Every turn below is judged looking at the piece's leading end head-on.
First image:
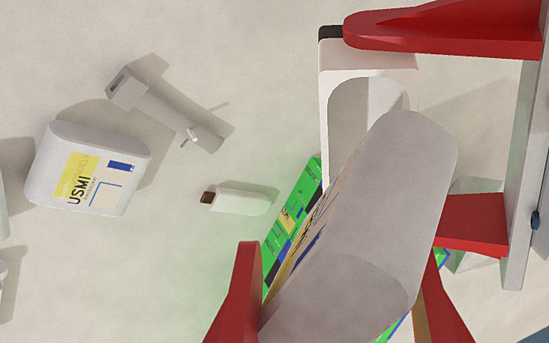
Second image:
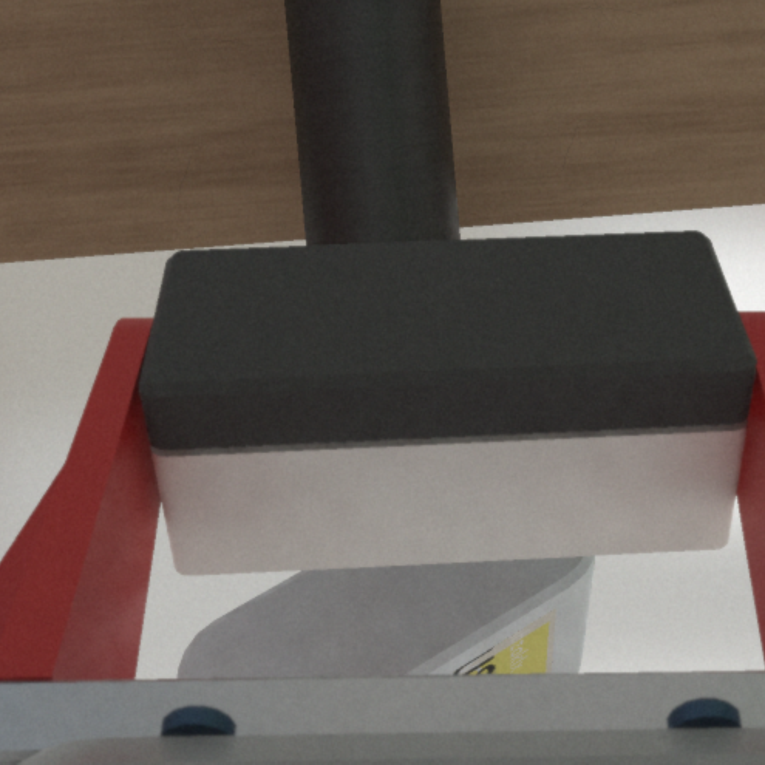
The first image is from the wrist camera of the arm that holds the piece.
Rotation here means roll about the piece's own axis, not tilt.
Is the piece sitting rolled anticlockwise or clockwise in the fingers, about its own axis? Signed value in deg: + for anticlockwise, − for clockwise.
+28
